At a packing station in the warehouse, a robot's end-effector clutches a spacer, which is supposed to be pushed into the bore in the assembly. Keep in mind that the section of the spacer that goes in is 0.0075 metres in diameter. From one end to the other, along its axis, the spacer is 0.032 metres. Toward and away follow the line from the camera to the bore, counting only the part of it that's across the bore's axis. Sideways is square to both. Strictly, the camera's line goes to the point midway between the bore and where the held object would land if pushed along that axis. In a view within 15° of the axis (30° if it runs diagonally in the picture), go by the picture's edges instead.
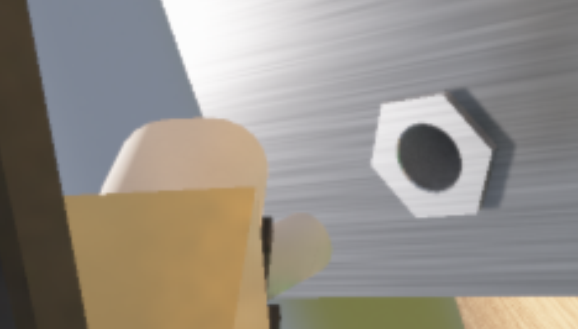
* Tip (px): (306, 242)
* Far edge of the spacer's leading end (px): (288, 255)

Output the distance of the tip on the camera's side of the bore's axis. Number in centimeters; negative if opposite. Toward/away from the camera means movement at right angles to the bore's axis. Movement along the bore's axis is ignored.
-0.4

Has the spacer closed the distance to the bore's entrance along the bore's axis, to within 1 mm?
No
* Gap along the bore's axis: 2.3 cm
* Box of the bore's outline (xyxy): [397, 124, 460, 191]
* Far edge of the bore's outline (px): (406, 175)
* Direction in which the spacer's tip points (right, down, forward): [0.60, -0.25, 0.76]
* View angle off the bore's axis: 37°
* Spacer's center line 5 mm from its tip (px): (279, 256)
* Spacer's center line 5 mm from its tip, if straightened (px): (280, 261)
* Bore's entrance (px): (428, 158)

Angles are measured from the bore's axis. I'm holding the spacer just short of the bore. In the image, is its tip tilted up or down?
Down

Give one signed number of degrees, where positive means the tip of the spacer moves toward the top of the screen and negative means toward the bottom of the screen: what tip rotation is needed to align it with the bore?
6
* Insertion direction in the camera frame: [0.57, -0.37, 0.74]
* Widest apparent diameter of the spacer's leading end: 63 px
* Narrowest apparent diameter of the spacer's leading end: 45 px
